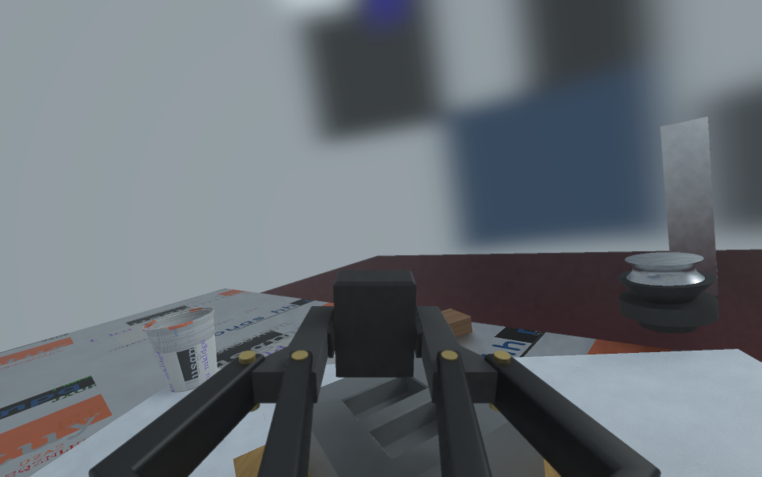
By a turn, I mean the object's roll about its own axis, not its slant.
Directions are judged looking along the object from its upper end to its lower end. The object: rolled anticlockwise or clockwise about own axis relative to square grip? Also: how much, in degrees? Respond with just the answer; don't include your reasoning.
0 degrees
